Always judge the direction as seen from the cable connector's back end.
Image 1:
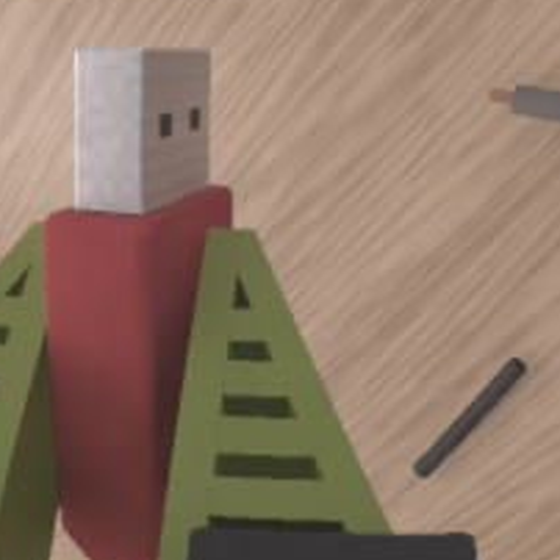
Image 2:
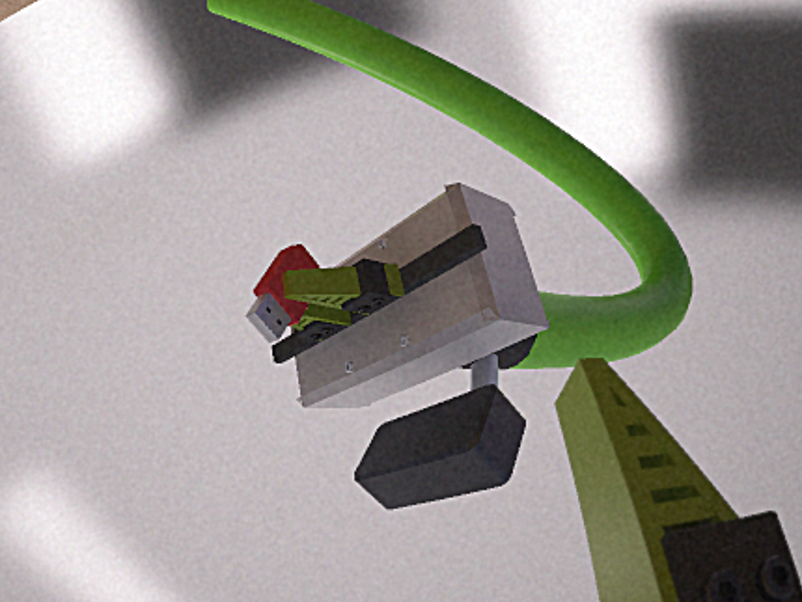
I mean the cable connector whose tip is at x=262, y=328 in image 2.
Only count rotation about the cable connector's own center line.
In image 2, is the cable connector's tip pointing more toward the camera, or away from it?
toward
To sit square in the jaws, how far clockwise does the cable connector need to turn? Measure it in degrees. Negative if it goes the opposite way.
10
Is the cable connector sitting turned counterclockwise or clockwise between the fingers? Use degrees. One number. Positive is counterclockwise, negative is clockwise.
10
